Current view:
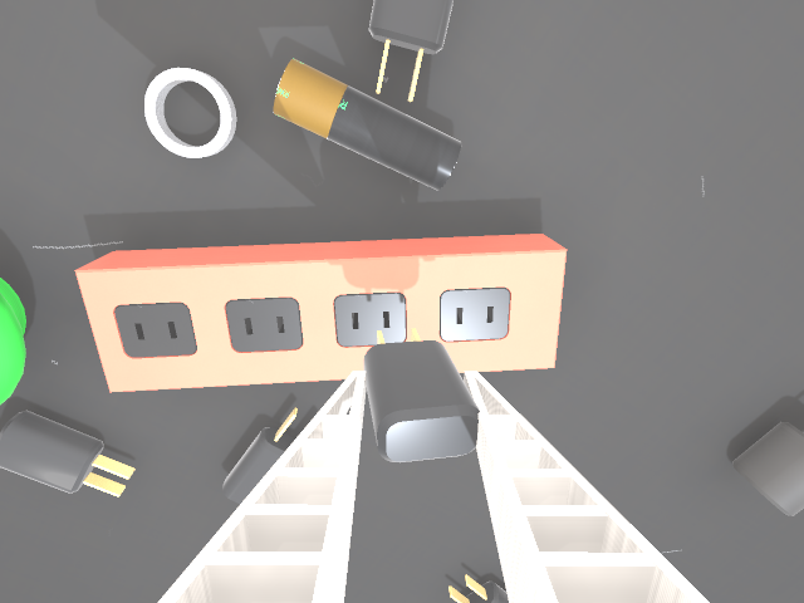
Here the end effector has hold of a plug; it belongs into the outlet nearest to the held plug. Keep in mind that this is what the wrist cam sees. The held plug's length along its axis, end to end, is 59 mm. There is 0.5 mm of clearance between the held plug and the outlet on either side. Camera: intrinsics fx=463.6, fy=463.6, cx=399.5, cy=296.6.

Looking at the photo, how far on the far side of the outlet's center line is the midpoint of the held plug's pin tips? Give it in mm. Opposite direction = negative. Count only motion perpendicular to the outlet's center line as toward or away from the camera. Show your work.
Tip at (396, 336), outlet at (370, 320)
Gap along the axis ≈ 17.9 mm
Pushed straight in, it lands at (393, 317)
Its miss has a component of 1.3 px nearer to the camera
Scale that way ≈ 2.26 px/mm
Offset = 1.3 / 2.26 = 0.6 mm
Answer: -0.6

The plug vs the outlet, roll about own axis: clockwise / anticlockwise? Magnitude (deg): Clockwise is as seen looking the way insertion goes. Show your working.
Across its tip, its midline runs from (377, 337) to (414, 335)
Matched to the outlet, that would run from (377, 338) to (414, 334)
So it's rolled about 2° clockwise
Answer: 2° clockwise

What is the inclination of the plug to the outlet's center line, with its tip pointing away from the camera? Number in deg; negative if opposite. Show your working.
If it were straight, the plug would be seen about 26° from end-on
It's seen about 28° from end-on
Its rear end leans 28 - 26 = 2° further from the camera, so its tip points nearer to the camera
Answer: -2

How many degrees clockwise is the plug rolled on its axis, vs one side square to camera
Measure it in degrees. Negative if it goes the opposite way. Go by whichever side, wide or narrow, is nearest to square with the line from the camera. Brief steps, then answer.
Across its tip, its midline runs from (377, 337) to (414, 335)
Square to the camera, that would run from (378, 343) to (414, 330)
So it's rolled about 18° clockwise
Answer: 18

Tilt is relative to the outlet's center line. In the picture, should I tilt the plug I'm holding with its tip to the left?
No

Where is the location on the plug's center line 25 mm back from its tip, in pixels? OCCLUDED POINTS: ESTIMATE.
(408, 370)
